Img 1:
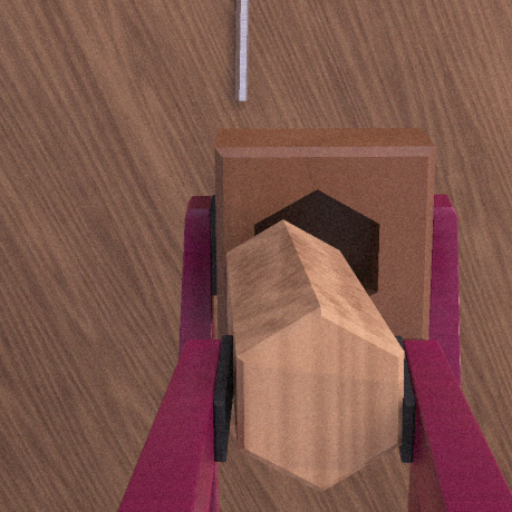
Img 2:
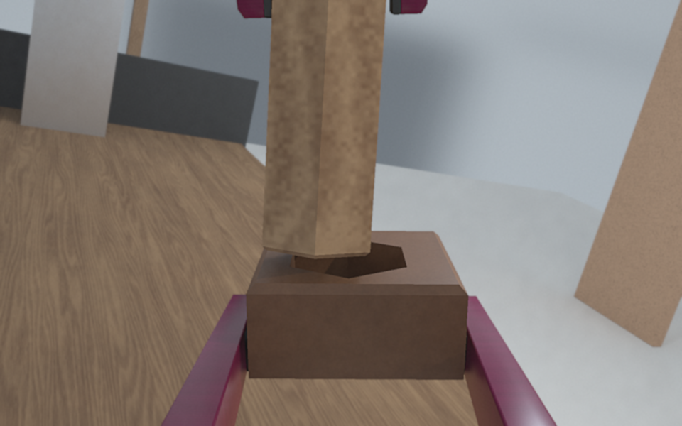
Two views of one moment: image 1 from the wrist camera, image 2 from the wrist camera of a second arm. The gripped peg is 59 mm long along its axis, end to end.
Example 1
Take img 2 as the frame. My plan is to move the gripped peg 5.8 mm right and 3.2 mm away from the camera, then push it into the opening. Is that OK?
Not yet. Tilt the gripped peg's tail end 3° left and 7° towards the camera, pivoting on its leading end. Then make that move, and slide it straight in.
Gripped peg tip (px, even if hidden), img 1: [283, 282]
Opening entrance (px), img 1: [316, 258]
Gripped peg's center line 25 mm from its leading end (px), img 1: [295, 322]
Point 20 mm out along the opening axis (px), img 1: [323, 301]
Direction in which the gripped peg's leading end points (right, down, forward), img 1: [-0.08, -0.13, 0.99]
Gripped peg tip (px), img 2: [316, 247]
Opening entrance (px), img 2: [348, 256]
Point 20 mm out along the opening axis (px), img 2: [349, 151]
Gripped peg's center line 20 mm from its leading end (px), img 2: [322, 138]
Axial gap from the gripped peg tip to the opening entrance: 2.7 mm
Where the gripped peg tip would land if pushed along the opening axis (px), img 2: [317, 261]
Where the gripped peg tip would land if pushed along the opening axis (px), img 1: [282, 277]
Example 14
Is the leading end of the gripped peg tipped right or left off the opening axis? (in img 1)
Left
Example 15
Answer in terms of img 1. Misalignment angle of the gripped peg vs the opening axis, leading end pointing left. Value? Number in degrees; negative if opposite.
+4
